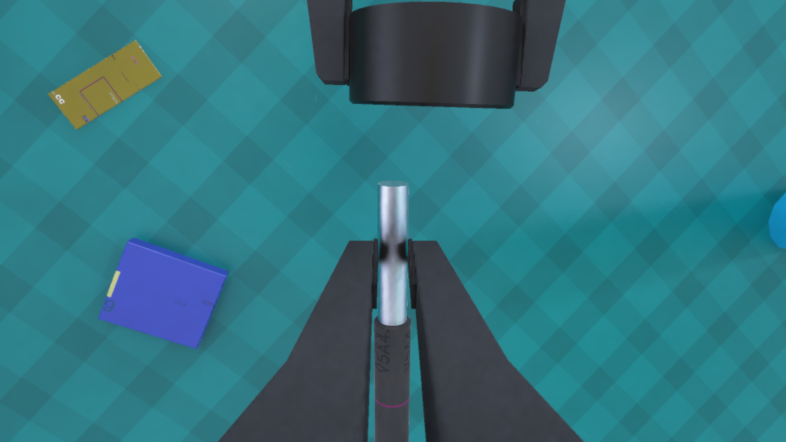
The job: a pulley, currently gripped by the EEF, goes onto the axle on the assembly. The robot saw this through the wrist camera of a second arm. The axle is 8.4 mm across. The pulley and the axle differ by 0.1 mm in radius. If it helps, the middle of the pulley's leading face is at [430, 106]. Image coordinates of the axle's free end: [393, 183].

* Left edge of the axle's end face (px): [377, 183]
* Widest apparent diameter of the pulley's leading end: 164 px
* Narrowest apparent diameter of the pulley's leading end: 3 px
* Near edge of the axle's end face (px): [392, 186]
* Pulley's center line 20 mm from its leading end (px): [434, 20]
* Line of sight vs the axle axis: 79°
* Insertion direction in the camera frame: [0.00, 0.96, 0.28]
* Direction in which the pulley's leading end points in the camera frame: [-0.03, 0.97, 0.25]
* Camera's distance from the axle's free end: 12.6 cm
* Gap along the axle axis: 20.2 mm
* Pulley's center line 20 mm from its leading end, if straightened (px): [432, 19]
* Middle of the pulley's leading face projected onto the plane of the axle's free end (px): [428, 185]
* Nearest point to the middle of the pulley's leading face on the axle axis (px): [393, 105]

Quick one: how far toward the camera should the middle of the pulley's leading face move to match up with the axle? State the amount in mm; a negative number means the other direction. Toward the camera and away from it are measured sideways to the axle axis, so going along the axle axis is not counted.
-2.0

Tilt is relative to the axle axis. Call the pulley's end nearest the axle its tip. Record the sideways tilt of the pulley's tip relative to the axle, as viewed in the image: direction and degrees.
Left, 2°

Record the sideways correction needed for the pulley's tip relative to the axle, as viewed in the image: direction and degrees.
Right, 2°

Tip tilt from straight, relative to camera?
2° toward the camera.

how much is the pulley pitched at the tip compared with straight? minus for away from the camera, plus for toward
+2°
